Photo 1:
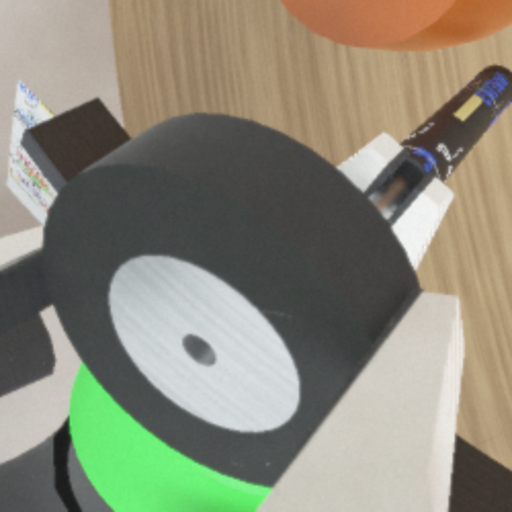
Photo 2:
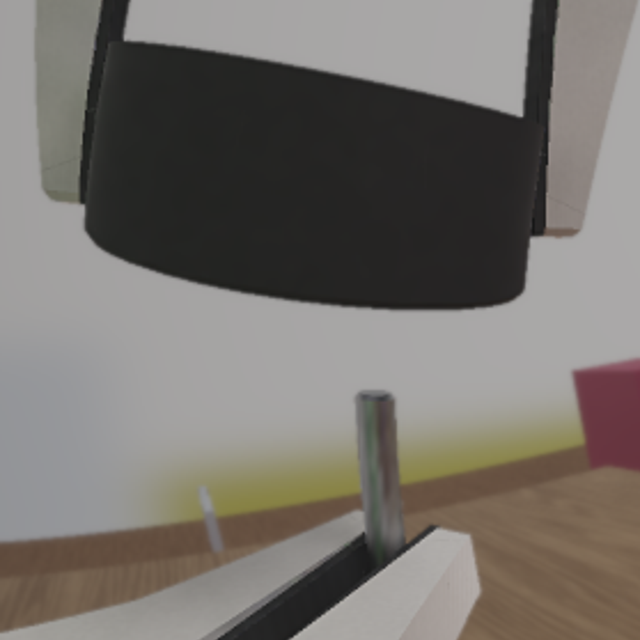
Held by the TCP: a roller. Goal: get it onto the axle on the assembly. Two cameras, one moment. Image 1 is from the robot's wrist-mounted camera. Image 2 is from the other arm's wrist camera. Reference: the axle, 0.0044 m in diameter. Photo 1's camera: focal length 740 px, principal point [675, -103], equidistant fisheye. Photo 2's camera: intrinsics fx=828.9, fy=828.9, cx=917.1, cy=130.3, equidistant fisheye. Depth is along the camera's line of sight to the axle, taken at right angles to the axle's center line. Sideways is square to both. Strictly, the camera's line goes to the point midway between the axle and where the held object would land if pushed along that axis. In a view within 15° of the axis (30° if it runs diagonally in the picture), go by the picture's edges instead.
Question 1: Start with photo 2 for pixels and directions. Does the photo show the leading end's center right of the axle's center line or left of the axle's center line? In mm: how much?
Left, 7.5 mm
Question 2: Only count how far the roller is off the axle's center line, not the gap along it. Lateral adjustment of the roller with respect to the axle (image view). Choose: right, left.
Right
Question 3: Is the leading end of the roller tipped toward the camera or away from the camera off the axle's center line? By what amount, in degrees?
Away, 4.8°
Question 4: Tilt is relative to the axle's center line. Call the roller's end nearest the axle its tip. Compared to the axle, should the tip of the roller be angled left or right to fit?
Right.
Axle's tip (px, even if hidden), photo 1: [344, 242]
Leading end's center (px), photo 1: [257, 276]
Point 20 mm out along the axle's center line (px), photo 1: [280, 309]
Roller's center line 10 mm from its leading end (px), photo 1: [224, 317]
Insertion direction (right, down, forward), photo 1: [0.00, 0.01, 1.00]
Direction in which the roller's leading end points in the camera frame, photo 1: [-0.06, -0.08, 0.99]
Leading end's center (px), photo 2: [303, 263]
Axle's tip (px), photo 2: [374, 392]
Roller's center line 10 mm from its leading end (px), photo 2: [314, 162]
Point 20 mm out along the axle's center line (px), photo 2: [376, 196]
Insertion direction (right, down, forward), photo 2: [-0.01, 0.99, -0.15]
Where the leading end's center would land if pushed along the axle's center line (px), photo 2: [305, 391]
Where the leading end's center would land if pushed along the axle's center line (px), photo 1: [299, 239]
